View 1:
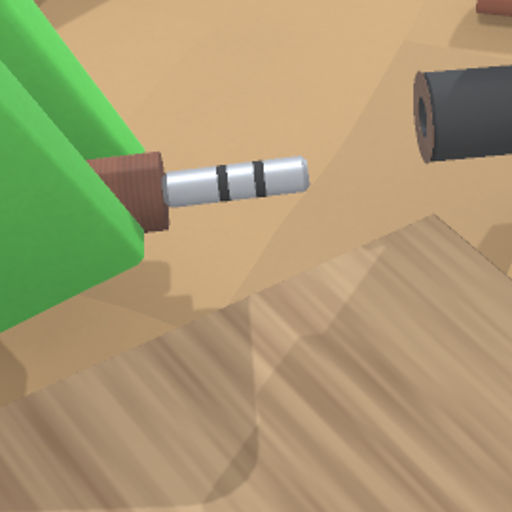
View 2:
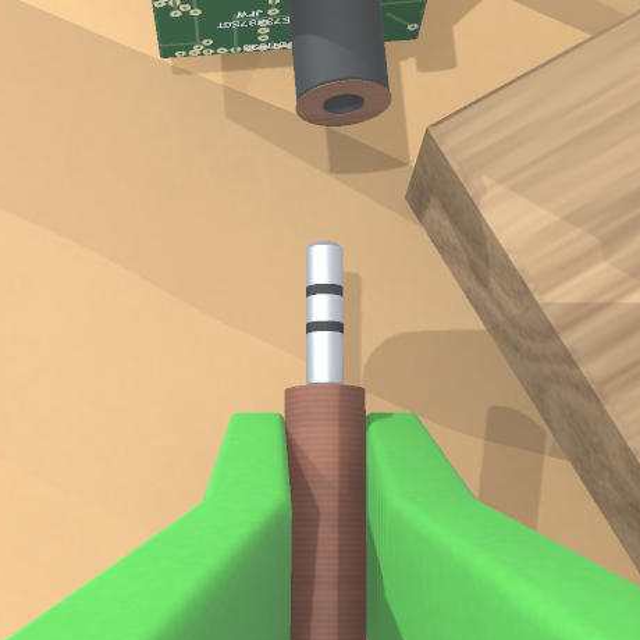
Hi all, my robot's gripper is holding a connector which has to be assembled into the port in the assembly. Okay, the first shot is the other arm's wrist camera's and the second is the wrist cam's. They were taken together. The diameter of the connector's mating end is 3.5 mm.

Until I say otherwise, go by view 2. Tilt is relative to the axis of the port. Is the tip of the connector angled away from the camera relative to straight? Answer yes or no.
no

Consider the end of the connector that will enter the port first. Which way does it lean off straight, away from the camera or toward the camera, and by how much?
Toward the camera, 5°

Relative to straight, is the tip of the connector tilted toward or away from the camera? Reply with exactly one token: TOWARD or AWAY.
TOWARD

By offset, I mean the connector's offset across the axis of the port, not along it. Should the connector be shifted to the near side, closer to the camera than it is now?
Yes

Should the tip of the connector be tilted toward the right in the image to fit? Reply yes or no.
no

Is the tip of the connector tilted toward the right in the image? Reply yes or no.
yes

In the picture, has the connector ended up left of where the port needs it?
Yes
